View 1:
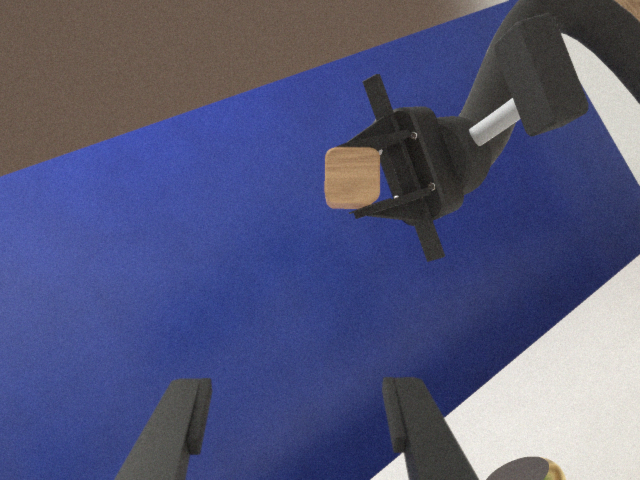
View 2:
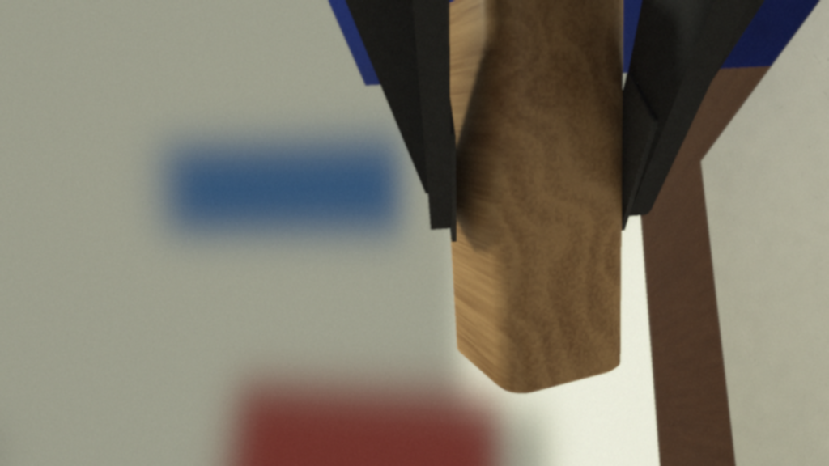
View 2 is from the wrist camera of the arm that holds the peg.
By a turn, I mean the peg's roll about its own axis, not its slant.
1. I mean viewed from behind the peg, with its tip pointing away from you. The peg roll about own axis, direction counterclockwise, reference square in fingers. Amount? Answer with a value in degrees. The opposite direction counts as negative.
+20
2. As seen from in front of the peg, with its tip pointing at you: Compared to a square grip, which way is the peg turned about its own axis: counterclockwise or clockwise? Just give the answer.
Clockwise
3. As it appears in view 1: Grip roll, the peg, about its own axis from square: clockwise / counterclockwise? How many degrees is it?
Clockwise, 20°
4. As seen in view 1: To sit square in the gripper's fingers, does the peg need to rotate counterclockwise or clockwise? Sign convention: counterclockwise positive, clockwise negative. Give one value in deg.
+20
